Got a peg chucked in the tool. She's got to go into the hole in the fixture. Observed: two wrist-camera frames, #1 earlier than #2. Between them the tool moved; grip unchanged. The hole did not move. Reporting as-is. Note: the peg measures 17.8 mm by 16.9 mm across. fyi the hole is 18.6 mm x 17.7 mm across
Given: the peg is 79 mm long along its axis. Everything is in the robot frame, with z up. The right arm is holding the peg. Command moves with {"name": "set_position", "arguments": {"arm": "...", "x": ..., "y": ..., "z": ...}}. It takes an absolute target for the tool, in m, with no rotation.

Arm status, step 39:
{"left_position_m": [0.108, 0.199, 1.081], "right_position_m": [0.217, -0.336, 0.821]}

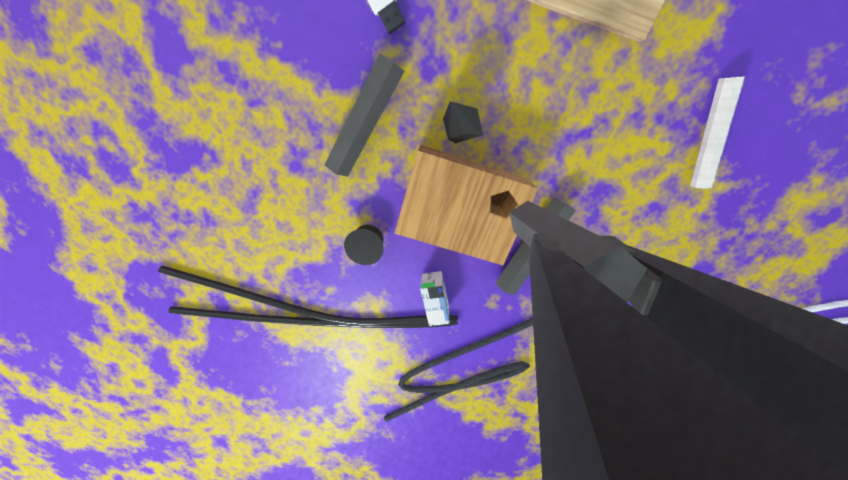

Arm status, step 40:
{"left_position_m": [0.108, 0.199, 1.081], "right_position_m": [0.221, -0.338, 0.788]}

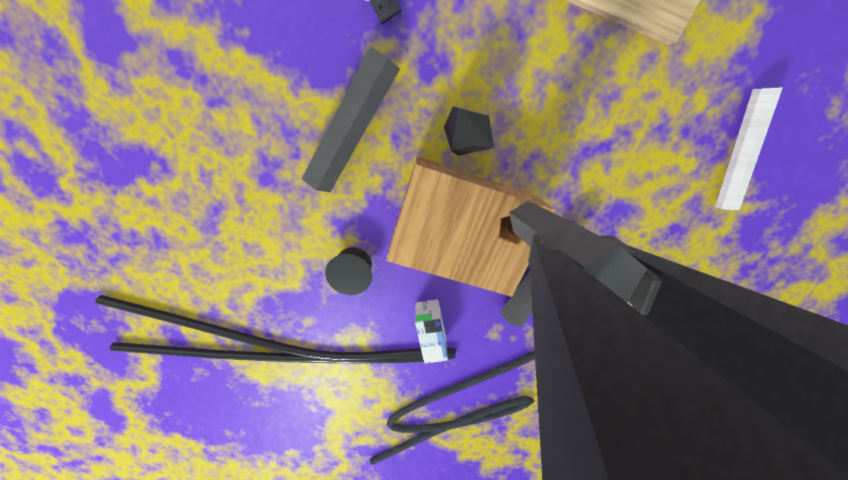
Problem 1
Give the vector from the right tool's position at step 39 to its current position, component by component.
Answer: [0.004, -0.002, -0.033]
